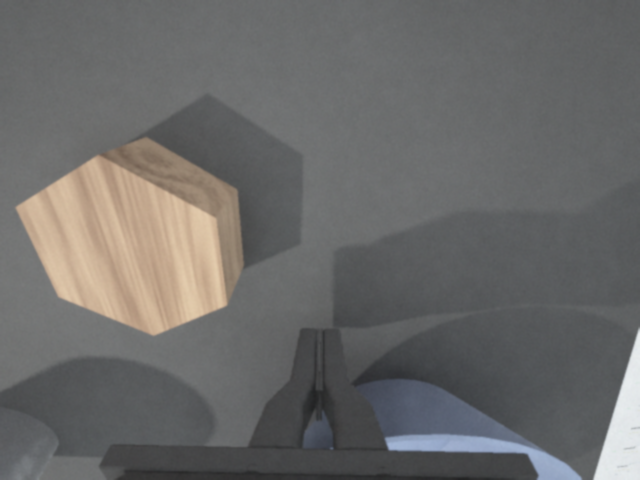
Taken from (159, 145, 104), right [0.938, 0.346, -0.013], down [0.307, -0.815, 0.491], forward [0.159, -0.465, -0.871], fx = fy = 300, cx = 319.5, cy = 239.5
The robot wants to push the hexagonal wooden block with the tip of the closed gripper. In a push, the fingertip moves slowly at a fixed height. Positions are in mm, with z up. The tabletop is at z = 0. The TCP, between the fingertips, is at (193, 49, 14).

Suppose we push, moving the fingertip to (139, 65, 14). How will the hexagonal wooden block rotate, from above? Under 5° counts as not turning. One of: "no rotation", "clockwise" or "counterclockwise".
no rotation

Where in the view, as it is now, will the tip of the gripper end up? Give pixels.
(198, 280)

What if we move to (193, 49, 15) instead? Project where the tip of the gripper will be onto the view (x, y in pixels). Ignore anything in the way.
(319, 345)

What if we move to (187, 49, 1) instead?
(308, 318)
